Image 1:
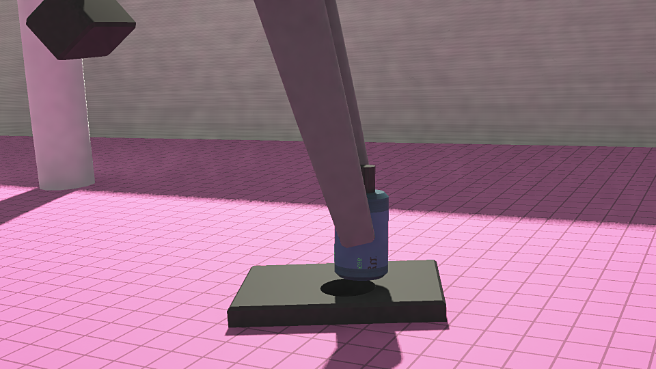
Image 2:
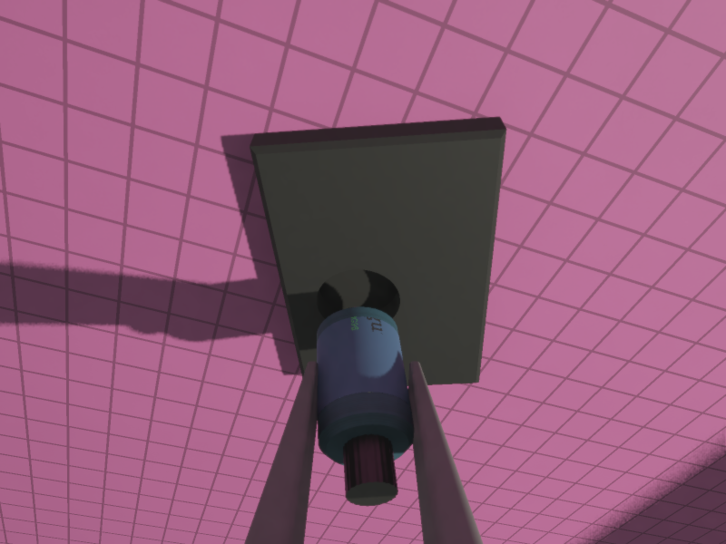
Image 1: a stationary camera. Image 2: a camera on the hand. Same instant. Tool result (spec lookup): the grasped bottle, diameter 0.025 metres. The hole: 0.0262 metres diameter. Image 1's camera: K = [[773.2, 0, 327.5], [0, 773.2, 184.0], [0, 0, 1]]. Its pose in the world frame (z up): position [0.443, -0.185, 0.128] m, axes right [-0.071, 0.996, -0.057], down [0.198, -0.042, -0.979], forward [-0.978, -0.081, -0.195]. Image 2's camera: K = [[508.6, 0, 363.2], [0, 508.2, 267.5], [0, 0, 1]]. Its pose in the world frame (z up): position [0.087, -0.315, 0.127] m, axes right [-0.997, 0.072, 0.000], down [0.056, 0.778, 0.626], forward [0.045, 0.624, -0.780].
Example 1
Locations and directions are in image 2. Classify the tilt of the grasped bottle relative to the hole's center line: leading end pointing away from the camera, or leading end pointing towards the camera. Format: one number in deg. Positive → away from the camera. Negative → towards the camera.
-3

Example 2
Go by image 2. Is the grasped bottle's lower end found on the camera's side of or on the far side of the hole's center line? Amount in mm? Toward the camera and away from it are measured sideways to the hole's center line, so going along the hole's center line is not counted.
Far side, 7 mm
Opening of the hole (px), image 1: (347, 287)
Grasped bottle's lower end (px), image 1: (361, 275)
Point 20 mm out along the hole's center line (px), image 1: (345, 246)
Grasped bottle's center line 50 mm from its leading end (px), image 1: (361, 168)
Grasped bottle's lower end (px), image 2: (356, 330)
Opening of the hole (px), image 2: (358, 302)
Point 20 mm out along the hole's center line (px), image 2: (357, 350)
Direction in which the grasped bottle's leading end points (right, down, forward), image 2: [-0.08, -0.66, 0.75]
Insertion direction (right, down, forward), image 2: [0.00, -0.63, 0.78]
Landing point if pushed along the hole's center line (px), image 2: (357, 317)
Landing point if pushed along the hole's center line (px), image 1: (361, 287)

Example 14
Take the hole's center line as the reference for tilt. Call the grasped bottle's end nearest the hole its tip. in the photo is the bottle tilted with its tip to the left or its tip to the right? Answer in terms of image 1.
left

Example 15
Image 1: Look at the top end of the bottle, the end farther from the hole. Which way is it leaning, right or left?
Right

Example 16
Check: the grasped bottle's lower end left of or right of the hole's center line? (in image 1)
Right

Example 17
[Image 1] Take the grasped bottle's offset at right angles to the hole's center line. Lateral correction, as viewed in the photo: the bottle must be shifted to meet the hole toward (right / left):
Left
